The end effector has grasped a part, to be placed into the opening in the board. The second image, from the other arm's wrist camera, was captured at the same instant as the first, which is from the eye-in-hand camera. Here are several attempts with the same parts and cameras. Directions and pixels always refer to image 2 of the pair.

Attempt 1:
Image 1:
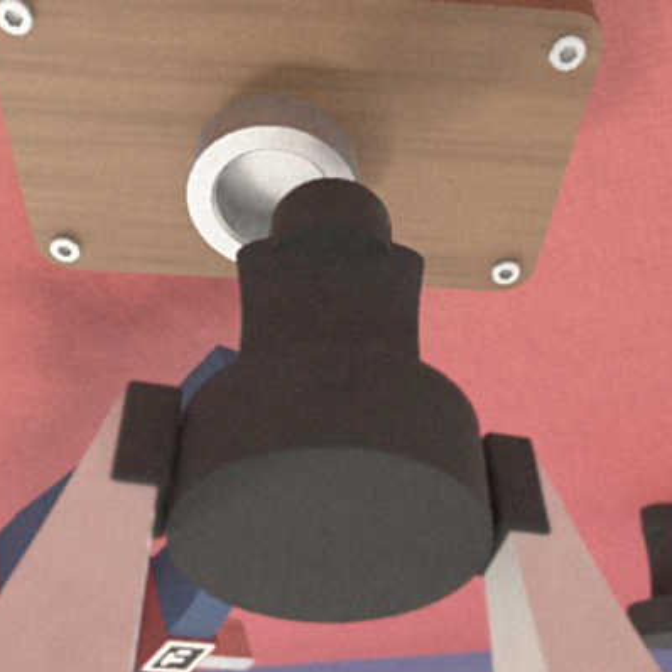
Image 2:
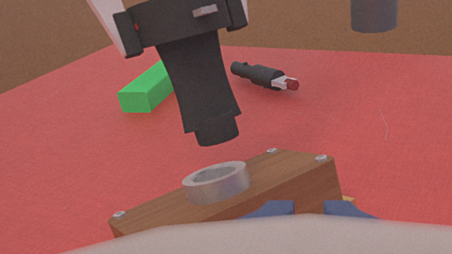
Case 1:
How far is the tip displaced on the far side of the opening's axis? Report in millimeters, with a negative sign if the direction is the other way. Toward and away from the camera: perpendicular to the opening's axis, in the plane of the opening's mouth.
8
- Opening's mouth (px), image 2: (213, 172)
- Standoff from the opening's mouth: 11 mm

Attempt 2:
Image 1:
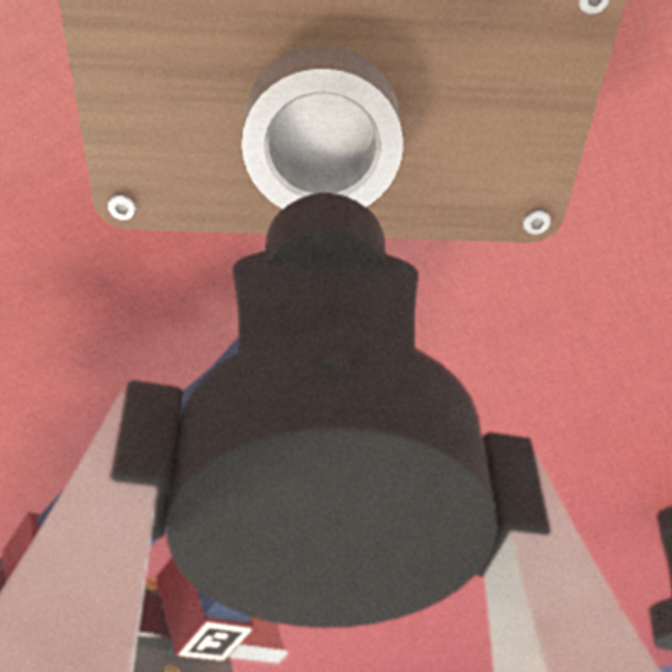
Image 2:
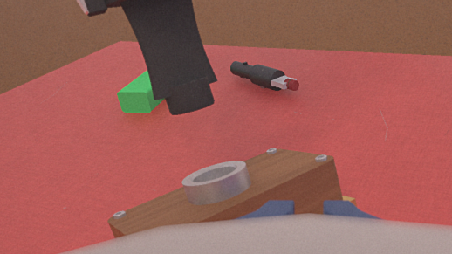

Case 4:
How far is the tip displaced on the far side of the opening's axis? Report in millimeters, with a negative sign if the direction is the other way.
0
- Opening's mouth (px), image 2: (213, 172)
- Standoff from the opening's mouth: 27 mm
